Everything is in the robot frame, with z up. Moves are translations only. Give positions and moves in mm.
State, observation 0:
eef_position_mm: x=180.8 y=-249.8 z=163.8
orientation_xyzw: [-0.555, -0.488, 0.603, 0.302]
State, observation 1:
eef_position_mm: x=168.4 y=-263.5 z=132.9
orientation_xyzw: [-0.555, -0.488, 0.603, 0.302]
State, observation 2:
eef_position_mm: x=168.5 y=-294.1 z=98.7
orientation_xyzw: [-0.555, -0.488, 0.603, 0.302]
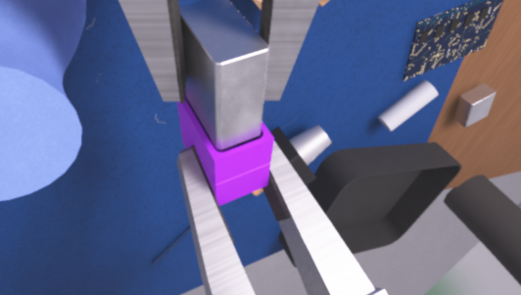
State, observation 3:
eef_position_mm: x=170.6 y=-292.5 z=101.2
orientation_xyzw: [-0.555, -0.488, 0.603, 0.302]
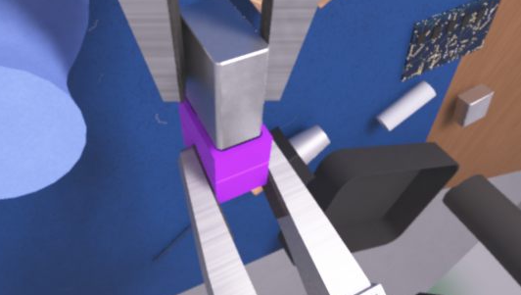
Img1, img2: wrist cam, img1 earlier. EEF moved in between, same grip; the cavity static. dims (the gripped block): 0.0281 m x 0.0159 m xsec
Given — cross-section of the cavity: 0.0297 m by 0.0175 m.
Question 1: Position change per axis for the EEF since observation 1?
x=2.2 y=-29.0 z=-31.7

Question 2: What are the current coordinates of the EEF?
x=170.6 y=-292.5 z=101.2

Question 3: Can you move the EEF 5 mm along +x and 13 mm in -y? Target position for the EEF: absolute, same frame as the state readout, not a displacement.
x=175.6 y=-305.5 z=101.2
